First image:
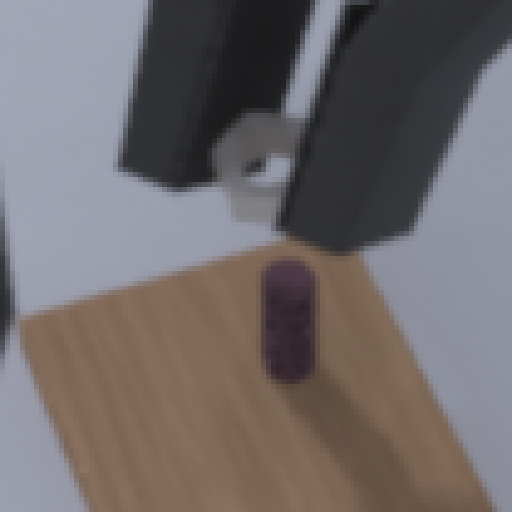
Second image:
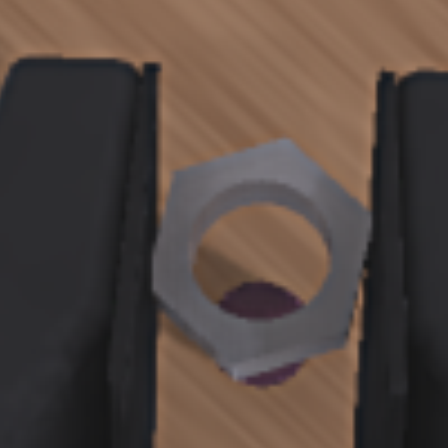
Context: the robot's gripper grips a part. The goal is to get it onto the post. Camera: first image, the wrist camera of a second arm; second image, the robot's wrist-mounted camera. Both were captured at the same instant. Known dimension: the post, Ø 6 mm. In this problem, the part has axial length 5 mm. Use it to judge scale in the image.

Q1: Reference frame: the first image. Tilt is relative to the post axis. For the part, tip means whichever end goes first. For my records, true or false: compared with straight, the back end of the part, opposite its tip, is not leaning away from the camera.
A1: True
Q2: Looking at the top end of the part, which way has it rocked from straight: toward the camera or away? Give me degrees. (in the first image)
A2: Toward the camera, 9°
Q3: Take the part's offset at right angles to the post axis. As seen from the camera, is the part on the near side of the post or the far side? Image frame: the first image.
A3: near
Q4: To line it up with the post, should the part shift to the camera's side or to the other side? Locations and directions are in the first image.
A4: the other side
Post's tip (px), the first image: [288, 277]
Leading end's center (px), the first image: [272, 184]
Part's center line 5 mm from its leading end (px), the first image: [268, 155]
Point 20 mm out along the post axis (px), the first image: [286, 146]
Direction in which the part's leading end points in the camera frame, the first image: [-0.01, 0.56, 0.83]
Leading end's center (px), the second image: [262, 270]
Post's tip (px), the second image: [260, 334]
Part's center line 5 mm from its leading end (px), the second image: [260, 250]
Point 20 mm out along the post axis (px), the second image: [260, 333]
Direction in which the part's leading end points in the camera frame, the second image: [0.06, 0.21, 0.98]
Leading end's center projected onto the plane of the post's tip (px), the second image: [261, 278]
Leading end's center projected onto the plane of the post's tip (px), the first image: [274, 298]
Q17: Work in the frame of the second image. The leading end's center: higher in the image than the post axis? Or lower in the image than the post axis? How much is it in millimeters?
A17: Higher, 3.1 mm
